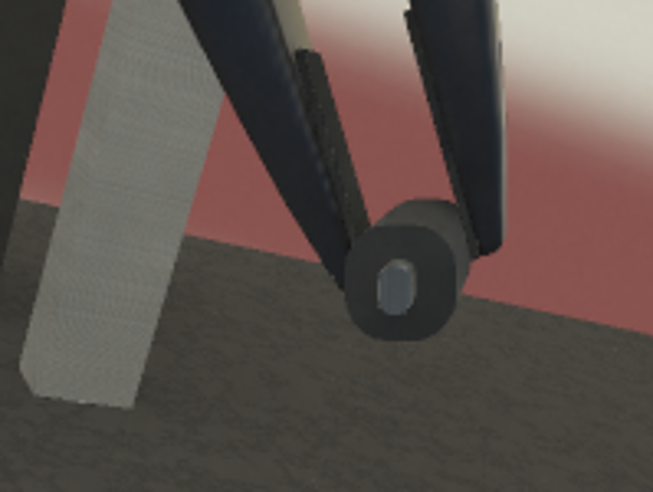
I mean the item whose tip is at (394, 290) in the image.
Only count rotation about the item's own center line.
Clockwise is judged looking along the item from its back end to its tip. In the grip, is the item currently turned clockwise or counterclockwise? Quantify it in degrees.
17° counterclockwise

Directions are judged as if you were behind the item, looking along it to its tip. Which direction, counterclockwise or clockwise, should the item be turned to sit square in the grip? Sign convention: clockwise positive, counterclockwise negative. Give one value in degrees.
17

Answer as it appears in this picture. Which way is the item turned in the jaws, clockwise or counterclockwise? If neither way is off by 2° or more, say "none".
Clockwise
